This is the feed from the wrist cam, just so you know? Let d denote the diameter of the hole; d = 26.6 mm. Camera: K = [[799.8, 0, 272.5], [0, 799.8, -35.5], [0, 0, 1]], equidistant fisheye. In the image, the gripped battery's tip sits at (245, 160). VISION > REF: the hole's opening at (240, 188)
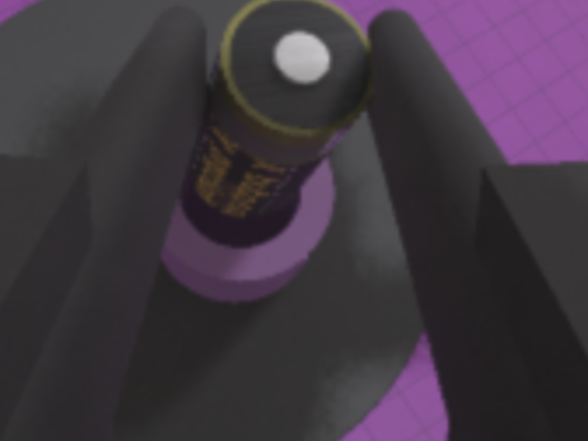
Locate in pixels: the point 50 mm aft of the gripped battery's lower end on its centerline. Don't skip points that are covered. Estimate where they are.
(300, 60)

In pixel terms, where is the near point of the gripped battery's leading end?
(235, 216)

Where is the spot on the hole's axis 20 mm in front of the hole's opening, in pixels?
(245, 159)

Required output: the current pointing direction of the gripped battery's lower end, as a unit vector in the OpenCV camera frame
[-0.21, 0.53, 0.82]

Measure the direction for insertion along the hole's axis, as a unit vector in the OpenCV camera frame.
[-0.09, 0.53, 0.84]

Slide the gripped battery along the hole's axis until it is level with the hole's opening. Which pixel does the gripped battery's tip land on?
(245, 162)

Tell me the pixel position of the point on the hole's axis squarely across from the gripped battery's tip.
(240, 186)

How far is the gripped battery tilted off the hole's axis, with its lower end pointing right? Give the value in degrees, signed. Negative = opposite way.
-7

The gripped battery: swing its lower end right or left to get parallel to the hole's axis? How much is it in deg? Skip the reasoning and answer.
Right, 7°

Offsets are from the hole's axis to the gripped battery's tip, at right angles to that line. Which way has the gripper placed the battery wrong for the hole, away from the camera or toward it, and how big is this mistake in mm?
Away from the camera, 6 mm.

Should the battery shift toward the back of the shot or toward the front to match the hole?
Toward the front

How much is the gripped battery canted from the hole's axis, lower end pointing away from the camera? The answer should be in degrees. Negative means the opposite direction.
-2
